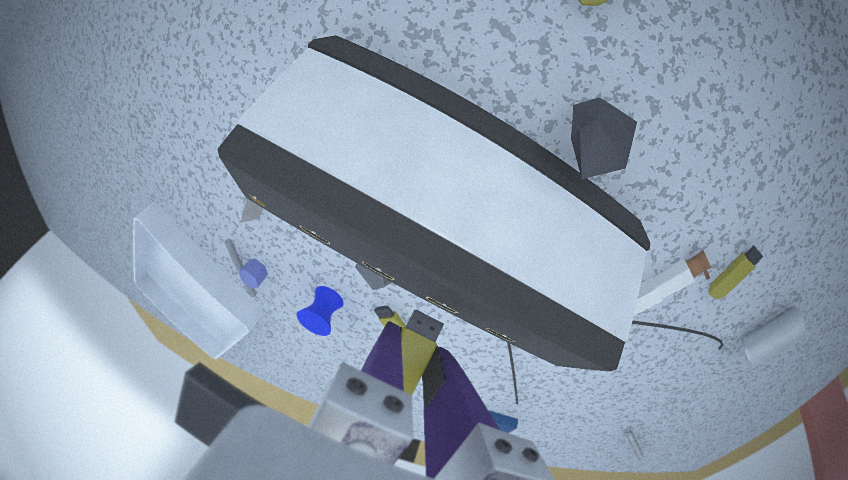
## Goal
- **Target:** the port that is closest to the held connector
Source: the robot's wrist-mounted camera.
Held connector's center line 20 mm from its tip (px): (408, 358)
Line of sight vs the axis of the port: 79.3°
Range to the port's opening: 15.0 cm
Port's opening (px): (441, 305)
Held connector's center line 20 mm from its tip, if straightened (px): (408, 358)
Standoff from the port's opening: 8 mm
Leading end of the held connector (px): (428, 316)

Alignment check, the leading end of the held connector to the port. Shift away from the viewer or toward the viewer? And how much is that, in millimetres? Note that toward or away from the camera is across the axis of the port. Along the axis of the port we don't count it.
Hard to tell from this view: somewhere between 3 mm away and 14 mm away. A closer look or another angle would help.
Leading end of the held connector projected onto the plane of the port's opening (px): (436, 300)
